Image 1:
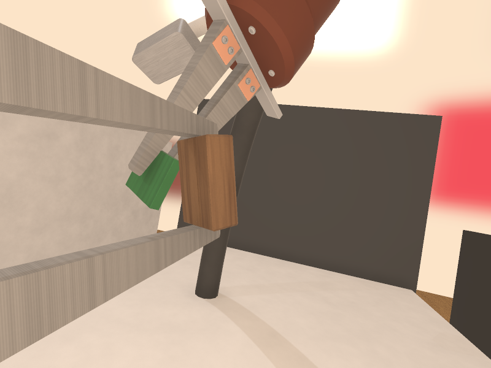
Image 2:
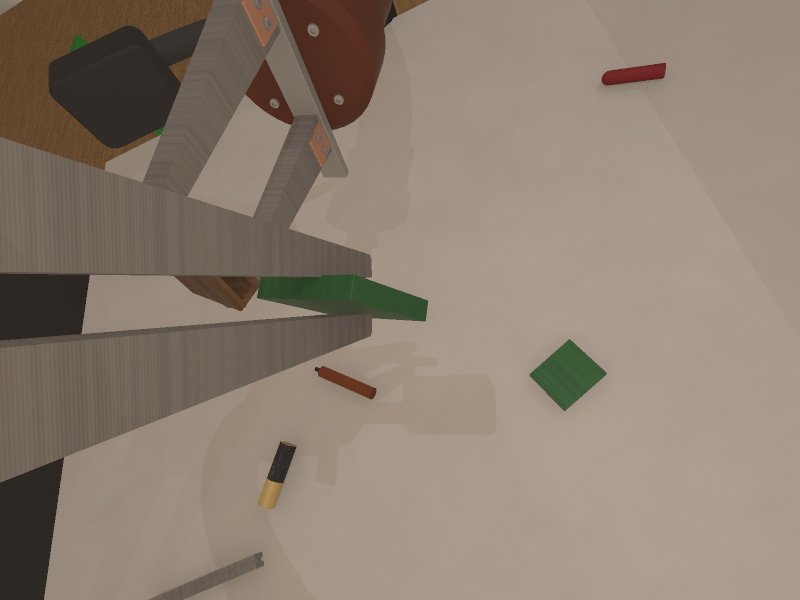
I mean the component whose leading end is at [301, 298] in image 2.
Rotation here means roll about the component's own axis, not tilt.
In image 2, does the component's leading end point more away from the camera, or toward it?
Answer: Away

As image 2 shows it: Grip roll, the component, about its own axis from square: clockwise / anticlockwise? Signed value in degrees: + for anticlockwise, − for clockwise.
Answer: -13.0

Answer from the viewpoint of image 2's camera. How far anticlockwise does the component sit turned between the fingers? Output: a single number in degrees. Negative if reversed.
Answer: -13.0
